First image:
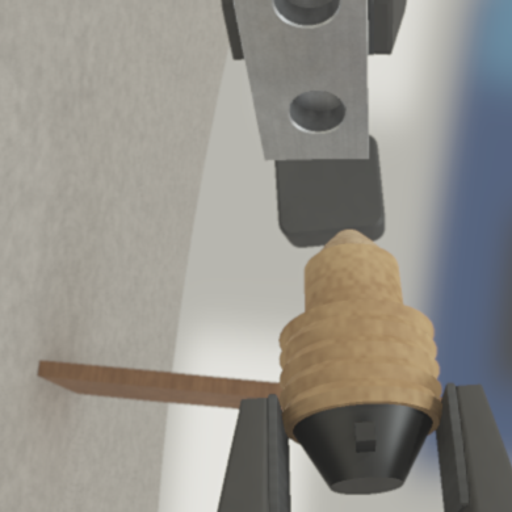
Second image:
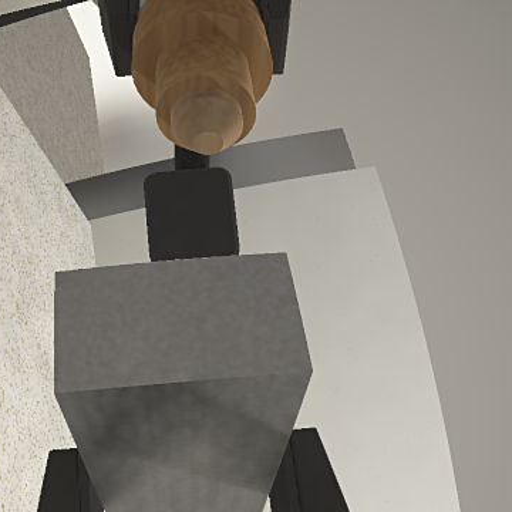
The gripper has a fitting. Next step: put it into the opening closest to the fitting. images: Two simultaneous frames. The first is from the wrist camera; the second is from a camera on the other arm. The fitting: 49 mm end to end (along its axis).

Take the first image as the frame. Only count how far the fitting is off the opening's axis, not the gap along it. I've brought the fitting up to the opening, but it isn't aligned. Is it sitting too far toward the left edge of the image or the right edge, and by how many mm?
The right edge, 8 mm
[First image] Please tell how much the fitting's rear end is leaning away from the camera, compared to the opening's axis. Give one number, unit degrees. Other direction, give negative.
-1
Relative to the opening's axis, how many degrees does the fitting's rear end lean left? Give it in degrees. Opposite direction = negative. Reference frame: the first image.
-5
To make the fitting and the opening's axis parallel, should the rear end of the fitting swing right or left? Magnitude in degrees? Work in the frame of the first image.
left, 5°
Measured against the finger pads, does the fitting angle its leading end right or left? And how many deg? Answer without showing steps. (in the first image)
0°
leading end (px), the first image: (348, 238)
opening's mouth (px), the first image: (317, 112)
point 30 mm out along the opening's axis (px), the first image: (310, 207)
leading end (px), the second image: (208, 143)
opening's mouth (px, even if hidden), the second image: (184, 332)
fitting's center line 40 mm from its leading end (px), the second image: (198, 28)
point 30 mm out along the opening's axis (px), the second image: (165, 178)
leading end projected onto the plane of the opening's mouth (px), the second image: (242, 327)
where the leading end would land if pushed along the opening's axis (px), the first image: (351, 112)
